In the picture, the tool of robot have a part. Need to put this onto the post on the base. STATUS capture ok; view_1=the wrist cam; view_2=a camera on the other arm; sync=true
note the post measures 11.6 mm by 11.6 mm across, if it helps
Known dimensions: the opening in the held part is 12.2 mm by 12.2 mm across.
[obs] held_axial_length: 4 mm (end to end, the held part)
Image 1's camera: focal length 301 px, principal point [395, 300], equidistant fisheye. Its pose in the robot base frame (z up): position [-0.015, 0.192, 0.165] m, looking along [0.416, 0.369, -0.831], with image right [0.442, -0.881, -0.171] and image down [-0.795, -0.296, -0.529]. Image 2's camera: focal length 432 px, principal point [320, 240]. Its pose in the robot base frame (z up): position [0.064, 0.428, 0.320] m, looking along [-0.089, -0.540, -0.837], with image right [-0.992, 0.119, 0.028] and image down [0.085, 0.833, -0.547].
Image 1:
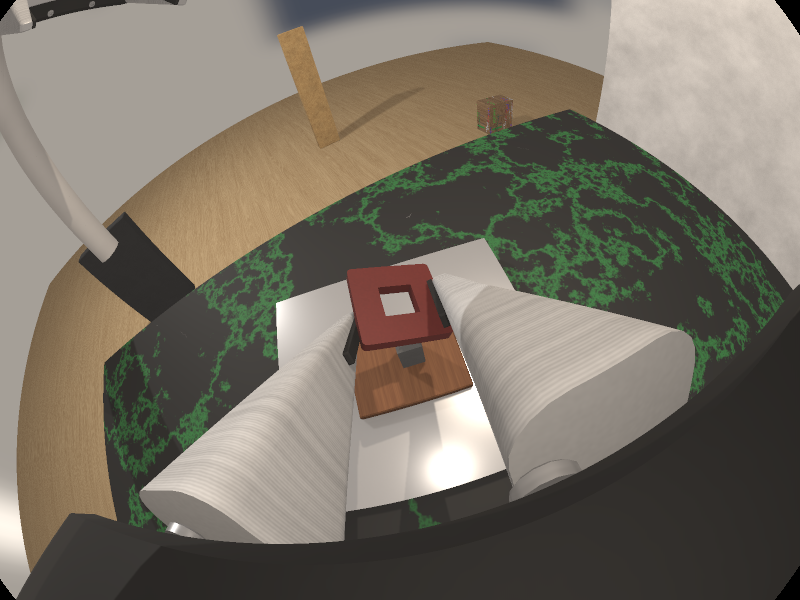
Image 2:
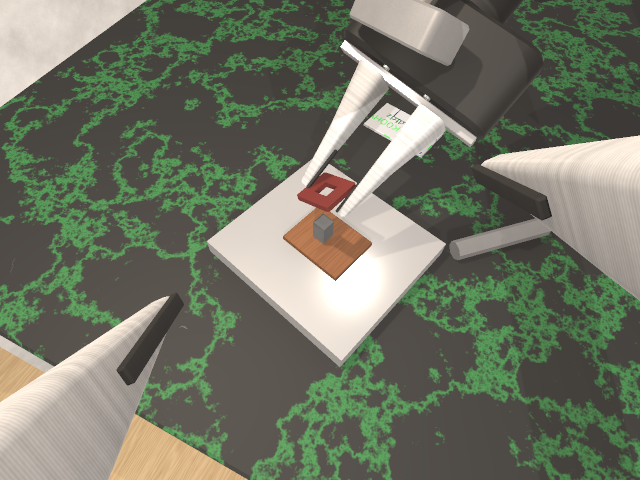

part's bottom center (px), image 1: [396, 306]
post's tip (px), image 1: [405, 336]
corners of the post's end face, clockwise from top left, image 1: [395, 332], [411, 327], [416, 341], [399, 346]
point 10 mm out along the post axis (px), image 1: [402, 326]
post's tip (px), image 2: [323, 220]
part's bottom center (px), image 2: [327, 193]
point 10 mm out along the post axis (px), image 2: [324, 212]
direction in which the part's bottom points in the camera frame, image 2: [0.23, 0.71, 0.66]
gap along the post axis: 30.0 mm
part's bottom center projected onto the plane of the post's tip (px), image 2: [325, 218]
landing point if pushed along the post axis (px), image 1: [407, 341]
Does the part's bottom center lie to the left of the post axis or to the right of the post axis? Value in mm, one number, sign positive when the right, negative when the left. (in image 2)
+1.3
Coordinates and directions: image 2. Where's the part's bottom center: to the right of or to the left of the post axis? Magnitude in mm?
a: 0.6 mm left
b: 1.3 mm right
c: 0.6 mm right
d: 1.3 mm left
b
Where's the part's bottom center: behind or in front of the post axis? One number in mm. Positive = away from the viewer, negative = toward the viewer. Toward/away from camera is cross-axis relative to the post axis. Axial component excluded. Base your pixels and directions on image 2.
+2.2
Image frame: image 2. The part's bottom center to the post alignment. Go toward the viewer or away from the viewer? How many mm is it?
toward, 2.2 mm
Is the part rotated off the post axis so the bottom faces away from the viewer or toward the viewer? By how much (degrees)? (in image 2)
toward, 13°
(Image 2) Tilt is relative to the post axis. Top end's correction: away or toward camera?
toward
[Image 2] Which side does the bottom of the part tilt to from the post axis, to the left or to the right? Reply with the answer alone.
right
